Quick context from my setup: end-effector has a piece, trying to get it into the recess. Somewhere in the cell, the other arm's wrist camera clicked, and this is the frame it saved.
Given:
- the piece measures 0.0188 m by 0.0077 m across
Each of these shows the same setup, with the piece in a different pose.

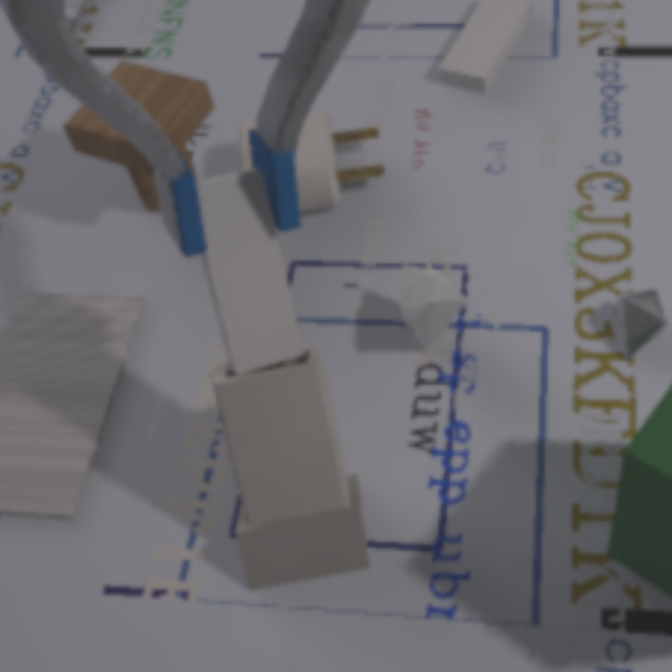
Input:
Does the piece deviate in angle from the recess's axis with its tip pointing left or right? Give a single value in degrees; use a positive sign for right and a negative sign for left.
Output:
1
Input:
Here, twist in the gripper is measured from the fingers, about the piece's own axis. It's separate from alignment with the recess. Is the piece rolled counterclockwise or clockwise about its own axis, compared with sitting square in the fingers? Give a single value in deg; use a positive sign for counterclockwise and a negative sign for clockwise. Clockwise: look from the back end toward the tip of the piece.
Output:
0
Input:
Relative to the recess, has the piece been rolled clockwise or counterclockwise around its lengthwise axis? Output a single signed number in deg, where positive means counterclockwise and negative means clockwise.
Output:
21
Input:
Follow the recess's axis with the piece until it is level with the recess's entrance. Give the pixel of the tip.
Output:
[267, 363]

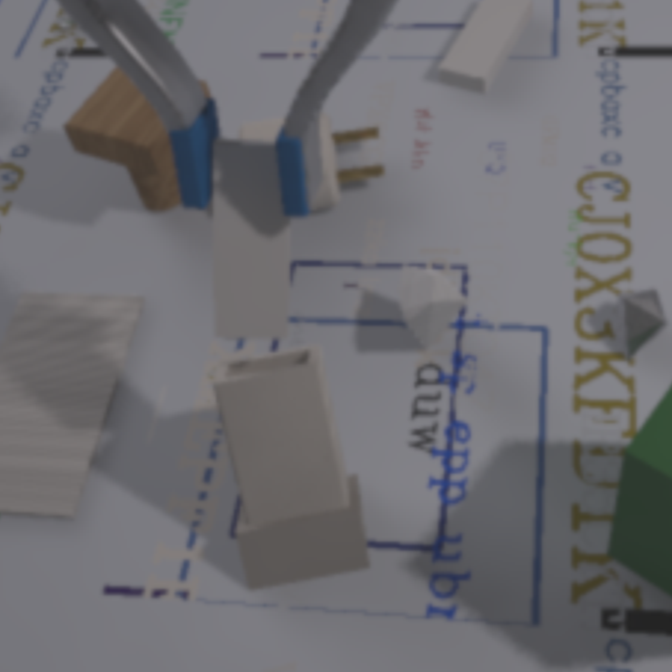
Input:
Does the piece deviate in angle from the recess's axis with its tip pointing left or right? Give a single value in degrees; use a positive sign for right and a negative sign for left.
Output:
-12
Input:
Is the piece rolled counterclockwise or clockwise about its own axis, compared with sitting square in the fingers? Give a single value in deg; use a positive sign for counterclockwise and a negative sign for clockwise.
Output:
13
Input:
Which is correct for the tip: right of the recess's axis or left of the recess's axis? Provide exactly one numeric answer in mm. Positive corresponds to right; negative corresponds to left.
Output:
-2.3
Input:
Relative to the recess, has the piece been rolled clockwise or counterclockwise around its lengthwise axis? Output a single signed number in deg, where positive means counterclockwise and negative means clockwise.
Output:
0
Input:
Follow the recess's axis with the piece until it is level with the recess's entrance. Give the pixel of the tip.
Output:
[259, 367]

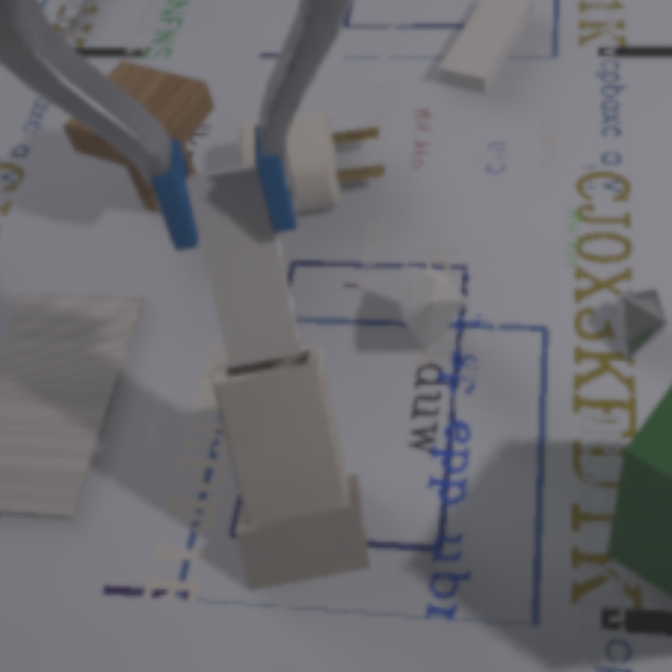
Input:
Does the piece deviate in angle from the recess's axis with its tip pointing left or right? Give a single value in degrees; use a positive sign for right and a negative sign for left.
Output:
0
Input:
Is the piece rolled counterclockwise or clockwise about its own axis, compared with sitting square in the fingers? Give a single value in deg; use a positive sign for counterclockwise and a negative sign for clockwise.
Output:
0
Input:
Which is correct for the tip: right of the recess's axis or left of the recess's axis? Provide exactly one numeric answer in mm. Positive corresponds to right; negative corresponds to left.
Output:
0.0
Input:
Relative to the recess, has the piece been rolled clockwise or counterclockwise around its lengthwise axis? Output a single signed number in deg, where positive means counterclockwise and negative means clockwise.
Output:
0
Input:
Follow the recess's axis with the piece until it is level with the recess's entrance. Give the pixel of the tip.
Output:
[267, 363]

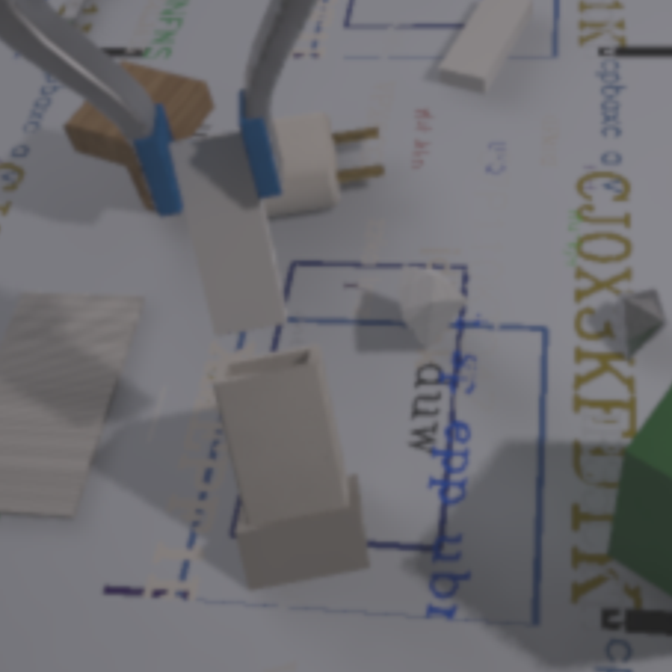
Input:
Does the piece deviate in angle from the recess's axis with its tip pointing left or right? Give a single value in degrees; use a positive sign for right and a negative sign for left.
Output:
0
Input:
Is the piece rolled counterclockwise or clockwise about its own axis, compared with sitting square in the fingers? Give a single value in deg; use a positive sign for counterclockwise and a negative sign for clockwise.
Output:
0
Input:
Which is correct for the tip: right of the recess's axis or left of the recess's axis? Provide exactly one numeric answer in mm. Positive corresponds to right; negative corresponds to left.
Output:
-1.9
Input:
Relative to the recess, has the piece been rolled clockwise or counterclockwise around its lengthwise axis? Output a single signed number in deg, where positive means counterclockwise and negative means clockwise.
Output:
0
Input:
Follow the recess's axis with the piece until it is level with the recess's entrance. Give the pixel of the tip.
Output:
[260, 364]

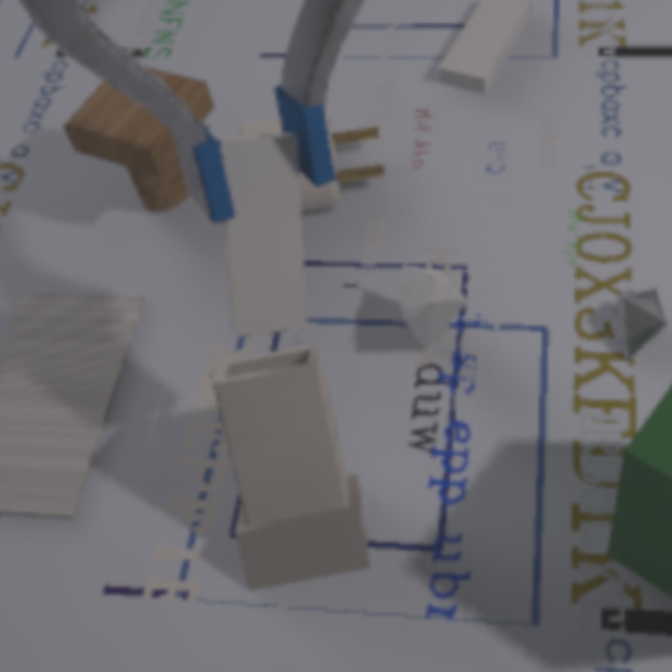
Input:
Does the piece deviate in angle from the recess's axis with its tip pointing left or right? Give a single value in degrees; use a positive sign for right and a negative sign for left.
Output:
-8
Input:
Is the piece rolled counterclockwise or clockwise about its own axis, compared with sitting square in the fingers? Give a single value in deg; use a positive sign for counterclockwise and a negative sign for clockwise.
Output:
-5
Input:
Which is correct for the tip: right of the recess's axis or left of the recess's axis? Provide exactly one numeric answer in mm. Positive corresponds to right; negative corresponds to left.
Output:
2.2
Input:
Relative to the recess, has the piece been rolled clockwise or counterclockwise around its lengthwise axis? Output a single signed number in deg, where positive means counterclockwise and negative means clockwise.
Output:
16
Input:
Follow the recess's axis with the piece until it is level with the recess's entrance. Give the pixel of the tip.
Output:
[275, 361]

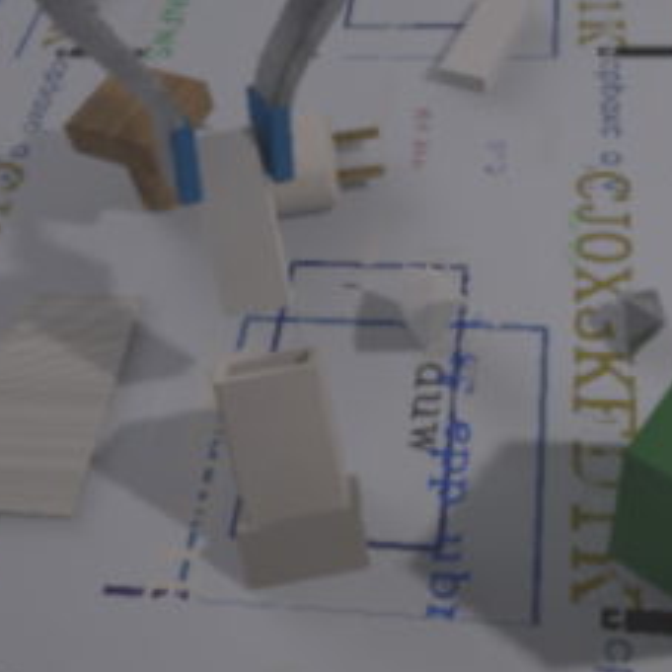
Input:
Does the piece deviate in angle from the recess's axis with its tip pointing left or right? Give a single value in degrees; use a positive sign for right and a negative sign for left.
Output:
0
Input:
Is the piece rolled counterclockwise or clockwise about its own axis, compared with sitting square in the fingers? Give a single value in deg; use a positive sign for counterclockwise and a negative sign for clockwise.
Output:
-23
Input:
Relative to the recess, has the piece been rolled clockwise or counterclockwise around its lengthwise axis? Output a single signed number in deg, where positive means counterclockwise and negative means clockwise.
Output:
-2
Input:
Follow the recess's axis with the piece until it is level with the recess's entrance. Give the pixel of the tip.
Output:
[266, 342]

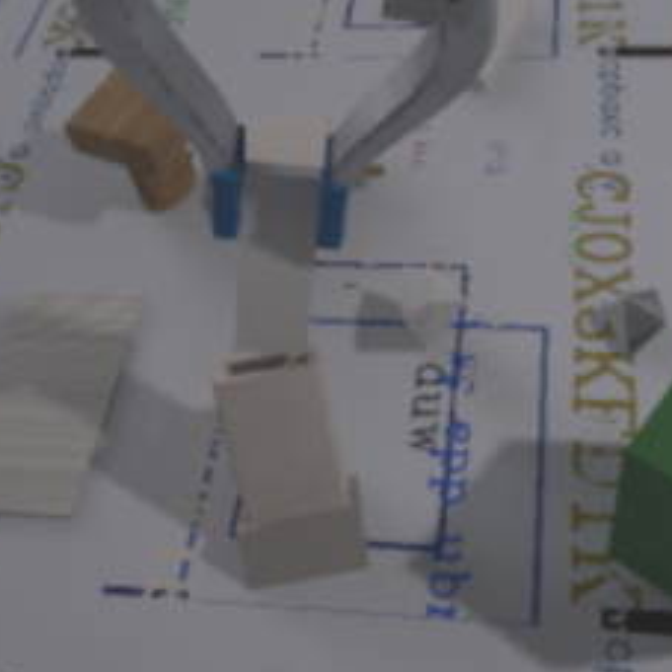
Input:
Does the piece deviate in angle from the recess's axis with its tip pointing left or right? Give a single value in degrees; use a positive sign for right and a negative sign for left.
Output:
-14
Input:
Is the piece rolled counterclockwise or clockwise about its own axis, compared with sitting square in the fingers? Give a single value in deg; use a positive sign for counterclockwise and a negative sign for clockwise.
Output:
2
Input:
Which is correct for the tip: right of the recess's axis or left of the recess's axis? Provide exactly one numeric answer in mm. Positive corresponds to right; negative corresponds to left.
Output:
1.9
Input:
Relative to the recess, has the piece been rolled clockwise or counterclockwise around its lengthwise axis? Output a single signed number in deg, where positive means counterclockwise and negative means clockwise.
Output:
-1
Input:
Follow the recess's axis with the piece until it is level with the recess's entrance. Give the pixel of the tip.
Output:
[274, 361]

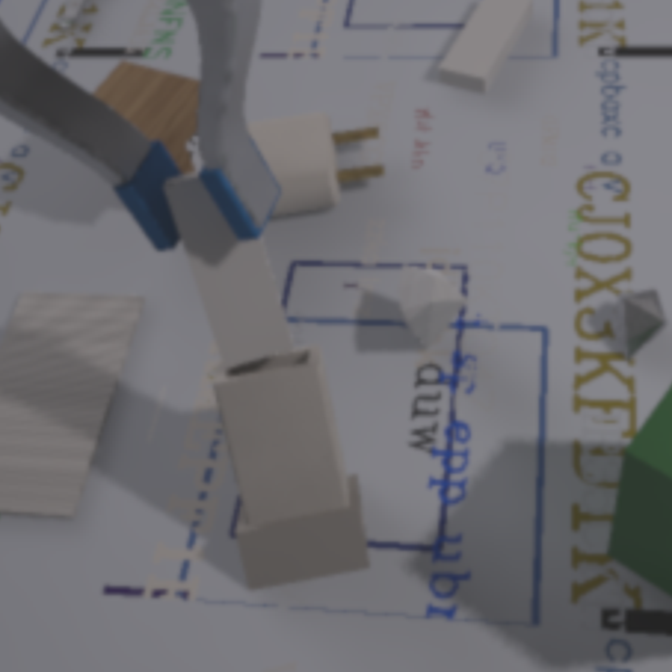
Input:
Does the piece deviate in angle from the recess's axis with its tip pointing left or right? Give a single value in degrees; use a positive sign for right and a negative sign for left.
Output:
5
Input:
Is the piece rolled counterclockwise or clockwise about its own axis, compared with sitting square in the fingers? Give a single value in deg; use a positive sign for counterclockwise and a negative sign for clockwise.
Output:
31
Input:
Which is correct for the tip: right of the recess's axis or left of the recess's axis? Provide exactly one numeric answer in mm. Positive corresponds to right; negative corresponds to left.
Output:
-1.7
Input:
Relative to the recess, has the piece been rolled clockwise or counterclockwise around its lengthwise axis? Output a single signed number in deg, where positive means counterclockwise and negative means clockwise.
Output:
5
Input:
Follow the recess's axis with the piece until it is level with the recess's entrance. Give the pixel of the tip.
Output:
[261, 364]
